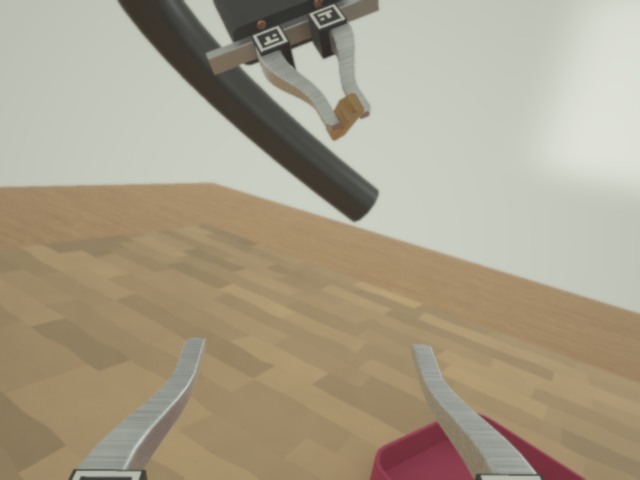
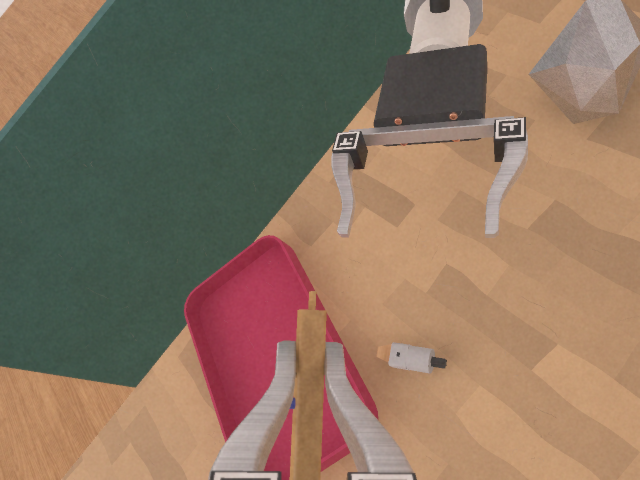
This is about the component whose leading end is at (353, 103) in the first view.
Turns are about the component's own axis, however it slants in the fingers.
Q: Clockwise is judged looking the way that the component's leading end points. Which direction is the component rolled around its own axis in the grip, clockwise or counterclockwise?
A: clockwise
